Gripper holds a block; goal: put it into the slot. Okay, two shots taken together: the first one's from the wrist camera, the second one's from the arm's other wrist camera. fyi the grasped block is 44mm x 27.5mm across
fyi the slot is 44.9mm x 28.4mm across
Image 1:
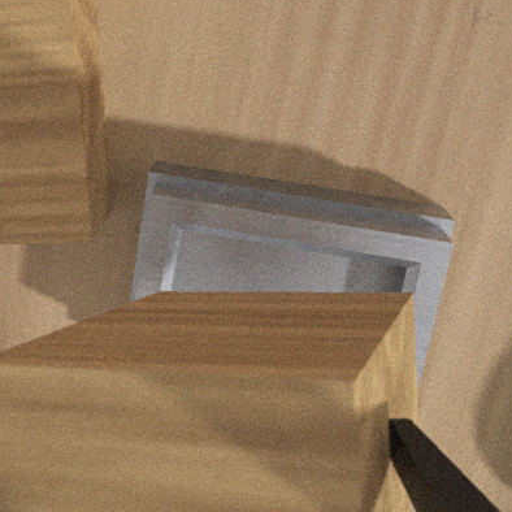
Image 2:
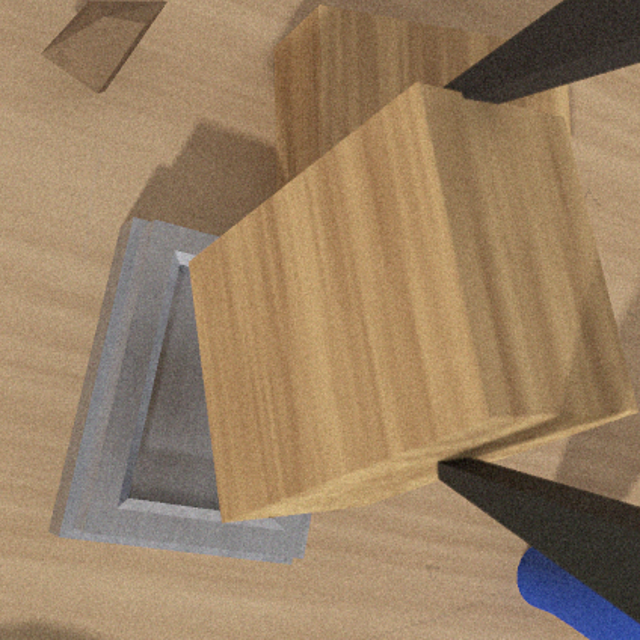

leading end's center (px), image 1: [282, 370]
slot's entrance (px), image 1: [279, 317]
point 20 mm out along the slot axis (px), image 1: [281, 356]
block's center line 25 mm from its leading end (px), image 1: [244, 406]
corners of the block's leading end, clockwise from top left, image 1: [159, 291], [413, 292], [420, 459], [167, 439]
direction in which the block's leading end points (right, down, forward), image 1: [0.43, -0.05, 0.90]
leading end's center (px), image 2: [277, 386]
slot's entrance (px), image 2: [230, 392]
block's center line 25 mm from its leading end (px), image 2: [360, 341]
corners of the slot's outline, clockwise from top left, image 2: [182, 262], [318, 297], [277, 519], [130, 498]
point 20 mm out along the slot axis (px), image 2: [265, 387]
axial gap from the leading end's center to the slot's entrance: 26 mm
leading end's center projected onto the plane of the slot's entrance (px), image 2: [230, 392]
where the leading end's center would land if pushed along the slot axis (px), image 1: [279, 316]

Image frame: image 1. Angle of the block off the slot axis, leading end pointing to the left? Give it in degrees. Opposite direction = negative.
-13.3

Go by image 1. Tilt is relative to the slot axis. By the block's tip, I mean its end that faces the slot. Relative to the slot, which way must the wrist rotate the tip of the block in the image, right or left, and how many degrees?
Left, 13.3 degrees

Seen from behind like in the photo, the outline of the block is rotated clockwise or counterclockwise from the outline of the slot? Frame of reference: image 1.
counterclockwise

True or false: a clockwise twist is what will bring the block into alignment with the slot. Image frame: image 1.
True

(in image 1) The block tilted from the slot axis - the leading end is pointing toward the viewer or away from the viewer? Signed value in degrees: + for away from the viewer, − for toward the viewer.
+11.9

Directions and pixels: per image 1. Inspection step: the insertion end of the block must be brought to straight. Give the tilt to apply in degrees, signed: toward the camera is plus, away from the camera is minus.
11.9°
